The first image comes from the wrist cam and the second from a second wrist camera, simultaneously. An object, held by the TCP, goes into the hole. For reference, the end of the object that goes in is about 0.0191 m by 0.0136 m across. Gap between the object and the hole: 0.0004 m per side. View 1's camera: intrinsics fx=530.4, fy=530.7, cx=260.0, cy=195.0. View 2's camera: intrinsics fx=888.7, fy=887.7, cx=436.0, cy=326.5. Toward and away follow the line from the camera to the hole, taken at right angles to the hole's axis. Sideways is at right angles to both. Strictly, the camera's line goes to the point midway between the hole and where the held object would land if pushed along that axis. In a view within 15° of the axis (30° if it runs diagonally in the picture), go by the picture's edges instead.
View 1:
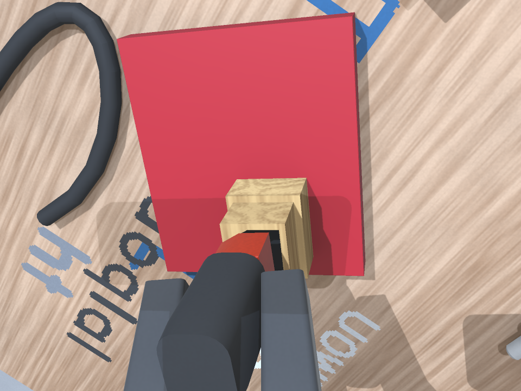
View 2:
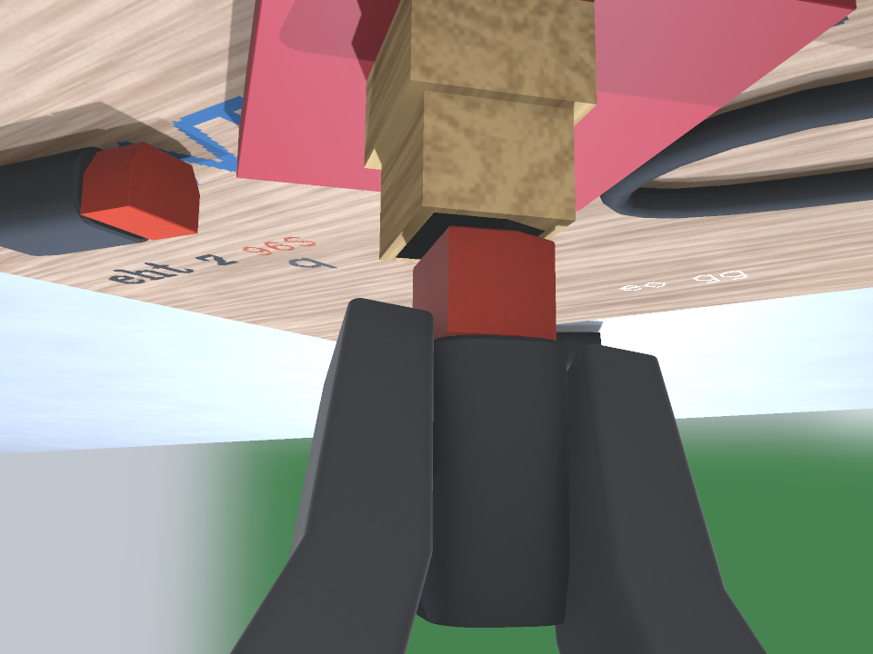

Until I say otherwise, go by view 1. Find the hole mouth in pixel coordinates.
[256, 262]
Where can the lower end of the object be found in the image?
[249, 263]
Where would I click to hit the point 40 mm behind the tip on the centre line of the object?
[202, 367]
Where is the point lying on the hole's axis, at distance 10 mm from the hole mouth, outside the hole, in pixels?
[248, 283]
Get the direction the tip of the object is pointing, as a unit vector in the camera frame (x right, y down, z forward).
[0.22, -0.42, 0.88]
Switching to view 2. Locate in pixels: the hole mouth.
[469, 241]
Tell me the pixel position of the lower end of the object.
[483, 251]
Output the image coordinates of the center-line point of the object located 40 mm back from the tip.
[483, 588]
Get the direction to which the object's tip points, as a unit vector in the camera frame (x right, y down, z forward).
[0.01, -0.98, 0.19]
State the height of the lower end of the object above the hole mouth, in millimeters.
1.0 mm
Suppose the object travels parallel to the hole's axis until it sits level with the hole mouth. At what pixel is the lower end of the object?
[483, 243]
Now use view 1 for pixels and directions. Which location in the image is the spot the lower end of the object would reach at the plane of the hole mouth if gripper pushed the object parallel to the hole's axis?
[250, 261]
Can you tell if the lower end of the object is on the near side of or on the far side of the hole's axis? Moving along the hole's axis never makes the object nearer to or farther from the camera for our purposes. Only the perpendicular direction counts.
Far side
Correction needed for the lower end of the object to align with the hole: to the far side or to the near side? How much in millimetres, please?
Near side, 0.7 mm
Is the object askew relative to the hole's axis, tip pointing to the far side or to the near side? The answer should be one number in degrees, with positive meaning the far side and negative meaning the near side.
0
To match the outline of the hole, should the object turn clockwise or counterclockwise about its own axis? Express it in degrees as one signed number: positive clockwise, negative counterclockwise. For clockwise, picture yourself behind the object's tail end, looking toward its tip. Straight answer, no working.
2
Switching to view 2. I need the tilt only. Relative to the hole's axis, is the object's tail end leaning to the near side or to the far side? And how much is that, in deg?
0°
